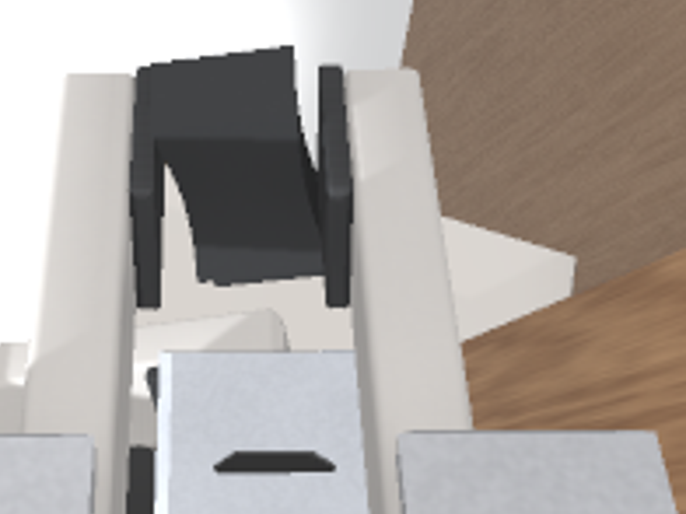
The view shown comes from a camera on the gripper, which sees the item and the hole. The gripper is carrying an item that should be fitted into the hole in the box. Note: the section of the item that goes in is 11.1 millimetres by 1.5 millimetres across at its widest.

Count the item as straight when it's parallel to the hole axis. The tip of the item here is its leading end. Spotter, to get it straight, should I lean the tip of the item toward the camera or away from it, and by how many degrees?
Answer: Toward the camera, 6.4°

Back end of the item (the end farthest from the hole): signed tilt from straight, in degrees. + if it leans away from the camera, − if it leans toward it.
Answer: -6.4°

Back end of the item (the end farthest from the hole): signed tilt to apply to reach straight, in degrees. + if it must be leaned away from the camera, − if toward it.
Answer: 6.4°

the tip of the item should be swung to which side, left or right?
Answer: left

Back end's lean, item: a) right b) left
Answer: b

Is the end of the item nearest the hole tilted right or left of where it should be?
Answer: right
